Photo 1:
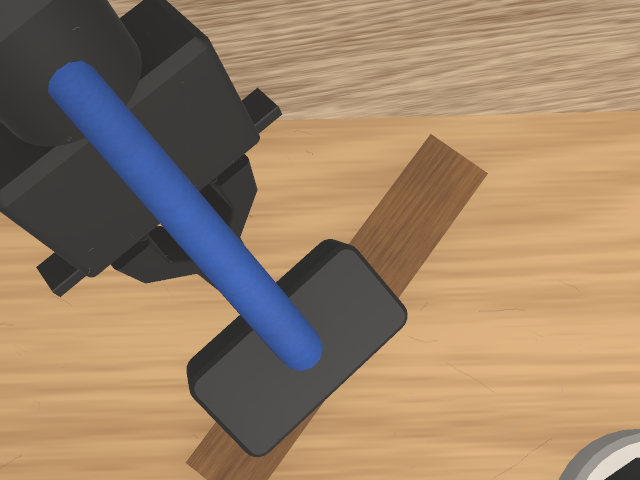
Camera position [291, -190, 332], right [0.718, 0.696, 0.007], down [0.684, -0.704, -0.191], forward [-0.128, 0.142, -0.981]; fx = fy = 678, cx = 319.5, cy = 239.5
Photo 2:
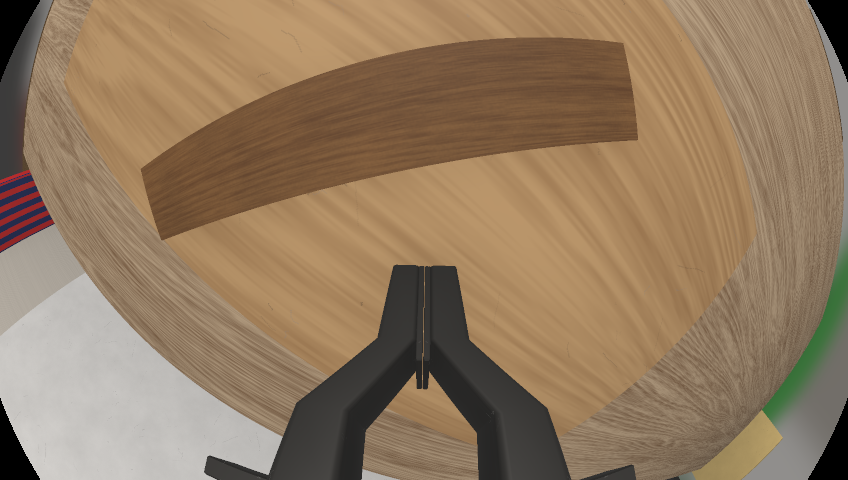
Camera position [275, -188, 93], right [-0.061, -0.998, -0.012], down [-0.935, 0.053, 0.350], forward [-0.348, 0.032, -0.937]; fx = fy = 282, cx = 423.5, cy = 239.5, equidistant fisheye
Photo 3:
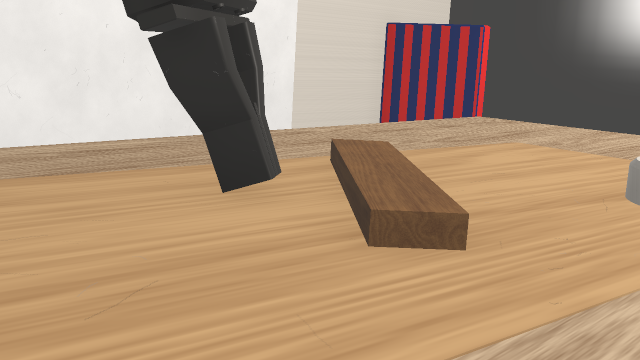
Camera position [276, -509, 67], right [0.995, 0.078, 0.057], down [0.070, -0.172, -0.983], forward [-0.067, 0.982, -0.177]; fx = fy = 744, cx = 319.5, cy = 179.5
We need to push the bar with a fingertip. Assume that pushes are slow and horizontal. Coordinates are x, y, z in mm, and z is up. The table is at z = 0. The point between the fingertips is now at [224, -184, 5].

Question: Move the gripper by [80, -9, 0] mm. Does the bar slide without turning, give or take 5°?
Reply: No

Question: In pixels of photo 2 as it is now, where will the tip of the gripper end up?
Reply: [438, 50]

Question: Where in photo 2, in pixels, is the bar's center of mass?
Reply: [341, 127]

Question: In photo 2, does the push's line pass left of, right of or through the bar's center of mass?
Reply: Right of it
